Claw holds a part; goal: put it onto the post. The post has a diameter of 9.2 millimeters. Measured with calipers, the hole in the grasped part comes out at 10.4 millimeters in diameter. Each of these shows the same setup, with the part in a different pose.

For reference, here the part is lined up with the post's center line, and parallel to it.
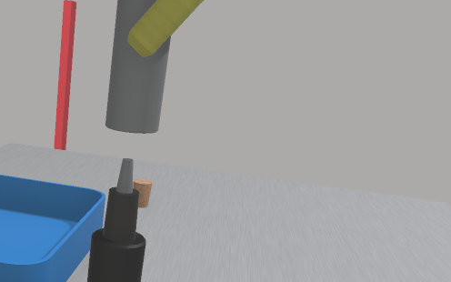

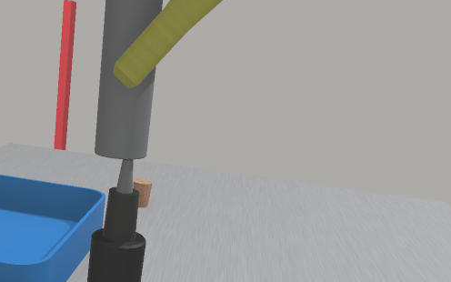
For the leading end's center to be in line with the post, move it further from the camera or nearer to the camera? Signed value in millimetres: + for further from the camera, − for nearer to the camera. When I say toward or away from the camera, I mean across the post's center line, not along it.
0
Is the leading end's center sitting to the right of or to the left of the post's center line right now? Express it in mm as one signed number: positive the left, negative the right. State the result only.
2
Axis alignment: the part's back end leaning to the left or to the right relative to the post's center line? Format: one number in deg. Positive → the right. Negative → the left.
-1
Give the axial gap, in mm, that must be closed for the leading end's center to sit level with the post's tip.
1 mm

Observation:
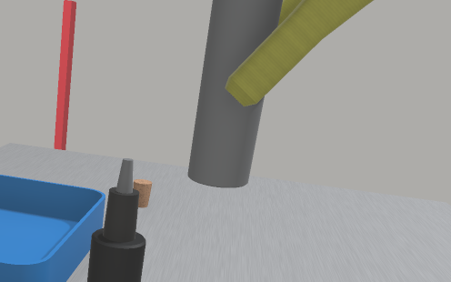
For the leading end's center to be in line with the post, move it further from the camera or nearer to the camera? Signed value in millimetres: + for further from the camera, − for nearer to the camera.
15
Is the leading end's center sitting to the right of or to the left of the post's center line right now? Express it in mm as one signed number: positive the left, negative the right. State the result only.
-23
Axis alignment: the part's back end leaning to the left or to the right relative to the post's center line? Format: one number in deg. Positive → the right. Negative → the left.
-1
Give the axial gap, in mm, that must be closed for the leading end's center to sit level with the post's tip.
1 mm

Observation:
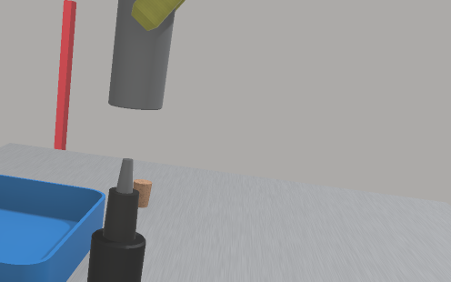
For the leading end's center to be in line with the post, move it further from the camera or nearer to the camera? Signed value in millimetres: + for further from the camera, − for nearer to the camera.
0
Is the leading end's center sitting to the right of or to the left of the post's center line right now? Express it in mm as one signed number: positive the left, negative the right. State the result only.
0
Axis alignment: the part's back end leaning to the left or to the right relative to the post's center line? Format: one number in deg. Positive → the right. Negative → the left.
0
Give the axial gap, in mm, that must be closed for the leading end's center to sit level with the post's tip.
14 mm

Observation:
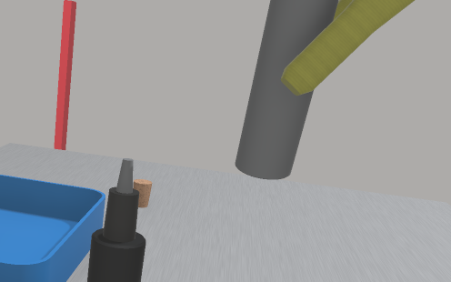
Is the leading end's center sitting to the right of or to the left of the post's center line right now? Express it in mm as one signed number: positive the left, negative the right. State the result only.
-35
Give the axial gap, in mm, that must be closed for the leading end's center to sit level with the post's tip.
2 mm

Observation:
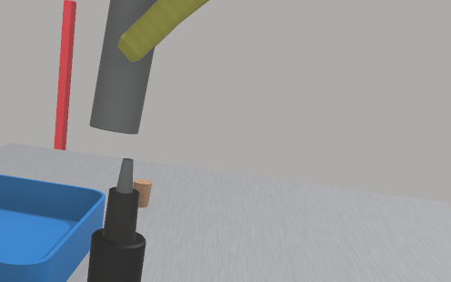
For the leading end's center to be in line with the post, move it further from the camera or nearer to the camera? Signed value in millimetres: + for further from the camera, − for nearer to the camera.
-10
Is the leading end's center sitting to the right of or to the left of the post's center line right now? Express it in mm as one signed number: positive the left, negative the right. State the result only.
5
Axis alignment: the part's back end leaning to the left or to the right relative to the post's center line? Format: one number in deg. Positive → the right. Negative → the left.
4
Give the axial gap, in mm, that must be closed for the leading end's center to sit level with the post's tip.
6 mm
